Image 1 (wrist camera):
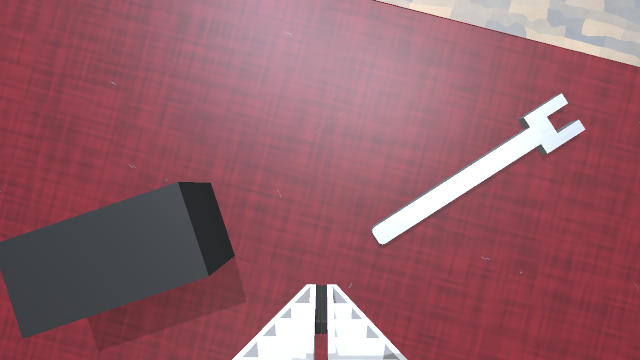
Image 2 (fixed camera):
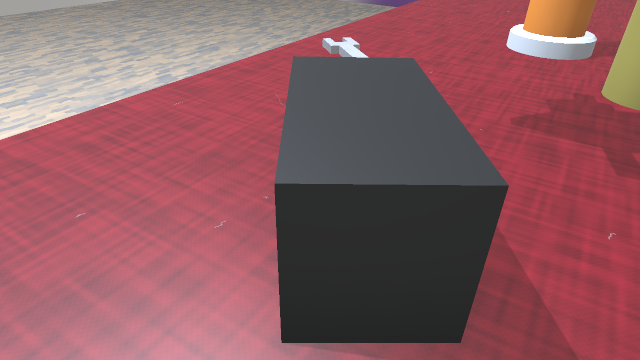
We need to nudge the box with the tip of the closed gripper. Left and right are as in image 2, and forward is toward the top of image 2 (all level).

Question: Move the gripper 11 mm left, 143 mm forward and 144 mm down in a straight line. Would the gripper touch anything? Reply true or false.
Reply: true
